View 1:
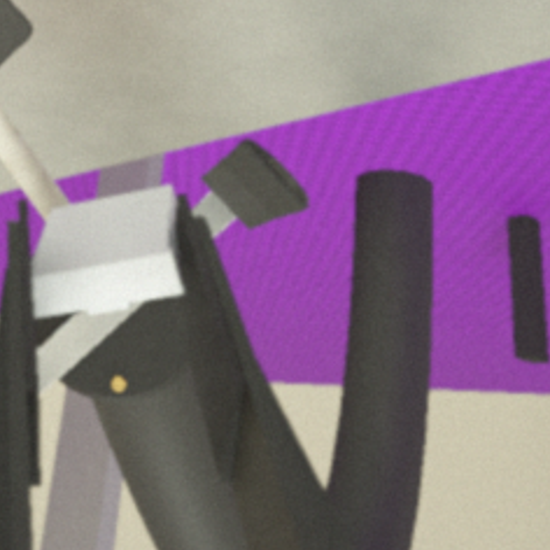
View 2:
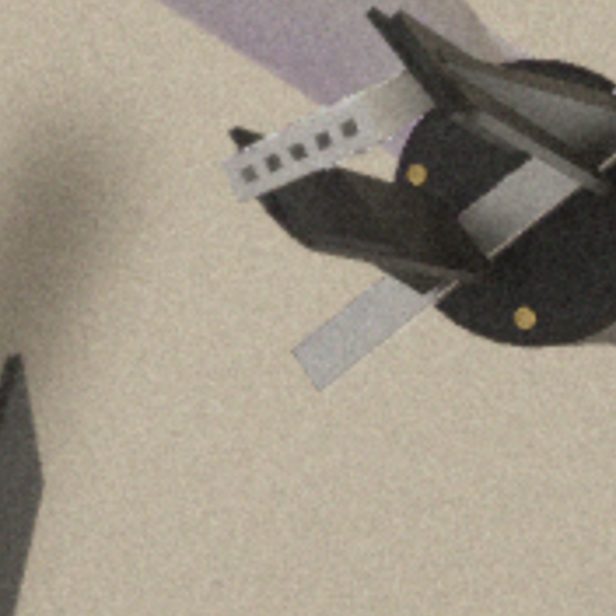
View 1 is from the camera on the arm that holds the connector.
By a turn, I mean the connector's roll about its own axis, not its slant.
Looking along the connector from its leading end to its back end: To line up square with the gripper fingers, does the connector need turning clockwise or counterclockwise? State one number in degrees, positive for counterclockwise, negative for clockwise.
15

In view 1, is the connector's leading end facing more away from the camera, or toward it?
away

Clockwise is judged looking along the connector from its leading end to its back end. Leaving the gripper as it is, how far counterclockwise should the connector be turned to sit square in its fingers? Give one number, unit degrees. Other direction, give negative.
15

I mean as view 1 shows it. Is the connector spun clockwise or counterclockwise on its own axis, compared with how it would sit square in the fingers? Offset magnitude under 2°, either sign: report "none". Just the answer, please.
counterclockwise
